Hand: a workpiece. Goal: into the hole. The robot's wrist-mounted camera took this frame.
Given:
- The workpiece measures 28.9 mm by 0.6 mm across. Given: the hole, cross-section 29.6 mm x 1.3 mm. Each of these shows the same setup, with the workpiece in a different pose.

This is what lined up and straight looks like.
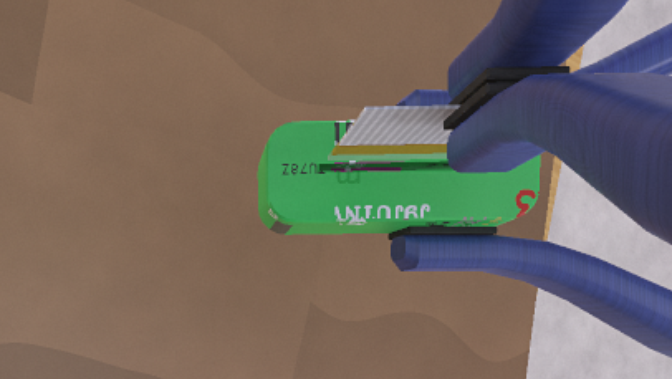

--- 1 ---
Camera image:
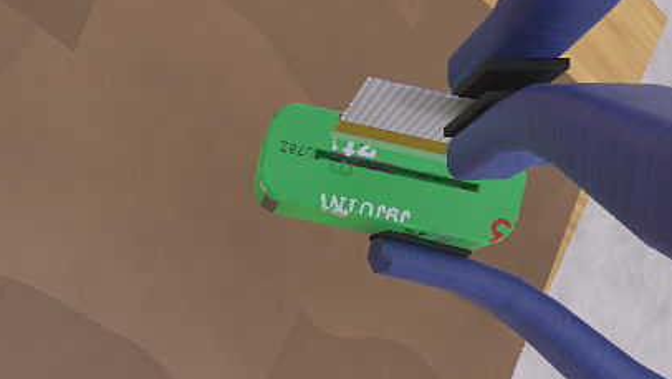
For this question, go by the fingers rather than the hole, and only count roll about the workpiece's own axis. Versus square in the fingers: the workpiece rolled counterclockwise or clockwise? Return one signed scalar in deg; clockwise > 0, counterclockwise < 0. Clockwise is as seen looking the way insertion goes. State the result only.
+13

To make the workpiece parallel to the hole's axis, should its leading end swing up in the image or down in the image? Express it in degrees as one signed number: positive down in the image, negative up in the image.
0

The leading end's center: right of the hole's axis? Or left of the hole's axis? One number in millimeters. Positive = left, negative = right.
0.0

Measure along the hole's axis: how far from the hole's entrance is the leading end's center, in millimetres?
12.9 mm

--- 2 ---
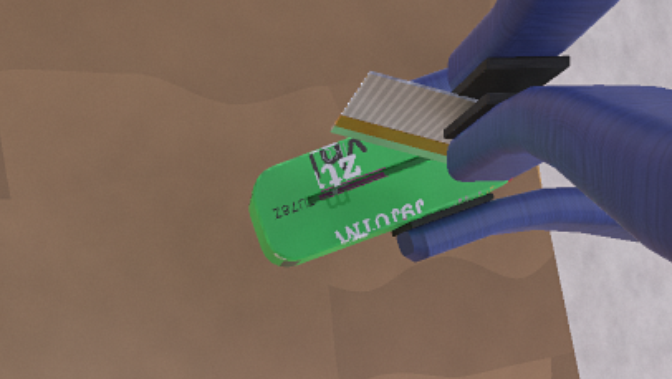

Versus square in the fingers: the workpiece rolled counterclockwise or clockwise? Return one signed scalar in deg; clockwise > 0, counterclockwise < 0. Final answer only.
+16

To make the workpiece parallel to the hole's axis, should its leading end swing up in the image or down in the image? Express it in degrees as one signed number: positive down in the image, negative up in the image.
-1

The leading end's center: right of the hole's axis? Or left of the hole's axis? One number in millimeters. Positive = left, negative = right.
-2.4

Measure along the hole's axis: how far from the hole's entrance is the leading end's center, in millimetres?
10.6 mm

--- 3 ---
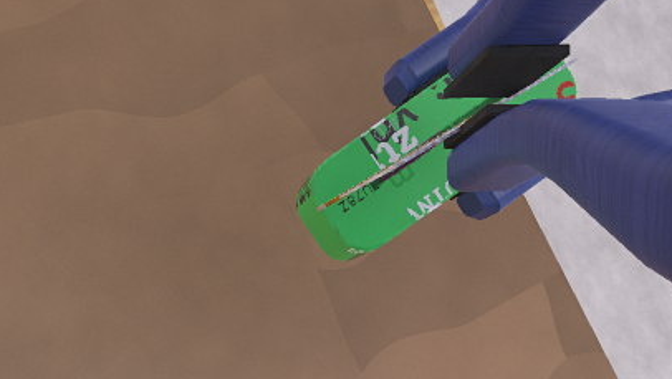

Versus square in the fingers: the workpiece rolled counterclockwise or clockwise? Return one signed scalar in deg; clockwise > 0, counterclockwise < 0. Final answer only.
-30

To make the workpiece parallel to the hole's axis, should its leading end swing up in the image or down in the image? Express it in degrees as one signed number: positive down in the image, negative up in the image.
-1

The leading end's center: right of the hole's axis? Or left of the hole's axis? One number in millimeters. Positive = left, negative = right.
+9.9

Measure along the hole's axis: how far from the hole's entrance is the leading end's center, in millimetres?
3.0 mm

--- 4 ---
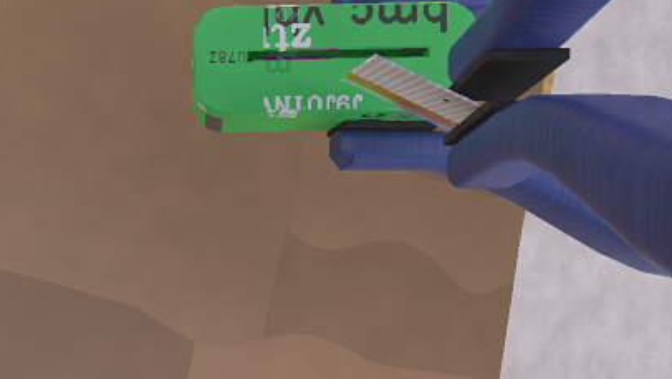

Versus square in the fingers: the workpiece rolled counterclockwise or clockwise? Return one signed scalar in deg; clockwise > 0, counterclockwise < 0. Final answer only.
+25

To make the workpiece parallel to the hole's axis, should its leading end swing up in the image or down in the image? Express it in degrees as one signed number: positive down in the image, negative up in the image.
+8

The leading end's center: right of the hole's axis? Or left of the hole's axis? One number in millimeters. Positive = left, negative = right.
-13.4

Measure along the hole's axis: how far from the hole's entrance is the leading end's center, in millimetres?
3.4 mm

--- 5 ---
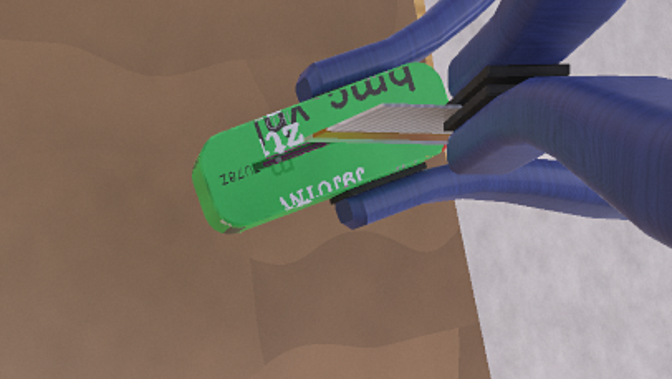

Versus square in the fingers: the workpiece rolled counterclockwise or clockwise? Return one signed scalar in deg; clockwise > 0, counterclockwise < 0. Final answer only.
-1

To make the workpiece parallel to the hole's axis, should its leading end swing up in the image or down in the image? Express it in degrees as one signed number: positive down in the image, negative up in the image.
+3

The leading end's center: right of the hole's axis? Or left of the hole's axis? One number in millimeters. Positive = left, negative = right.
-5.6

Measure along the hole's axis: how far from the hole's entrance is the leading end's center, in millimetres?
17.3 mm
